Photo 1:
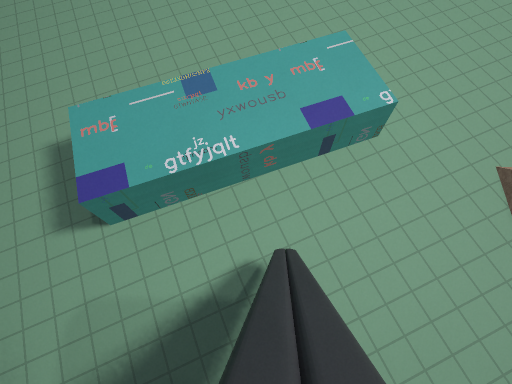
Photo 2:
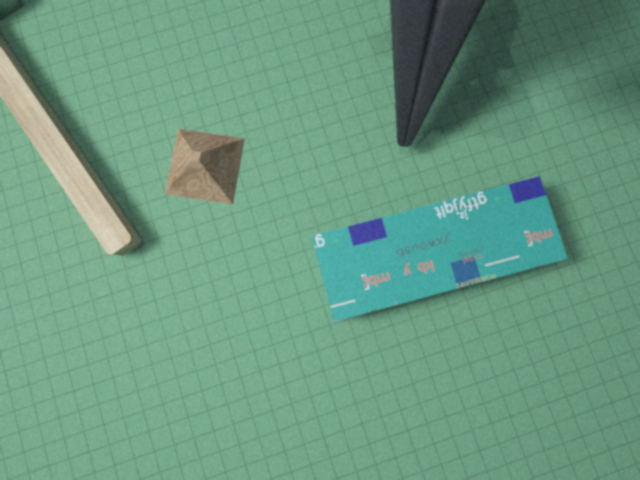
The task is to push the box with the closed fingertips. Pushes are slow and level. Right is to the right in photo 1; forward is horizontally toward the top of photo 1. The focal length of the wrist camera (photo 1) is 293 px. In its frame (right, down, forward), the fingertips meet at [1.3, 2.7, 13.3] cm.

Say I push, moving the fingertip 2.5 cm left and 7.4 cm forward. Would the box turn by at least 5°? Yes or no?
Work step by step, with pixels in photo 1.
The push goes from [284, 252] to [235, 122].
In photo 1, it goes mostly up.
The center of mass is at [233, 122].
The push's line passes through the center of mass.
Pushing up, through the center of mass, slides it with almost no turn.
Answer: No

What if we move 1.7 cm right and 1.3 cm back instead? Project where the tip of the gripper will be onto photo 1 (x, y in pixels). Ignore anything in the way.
[325, 281]
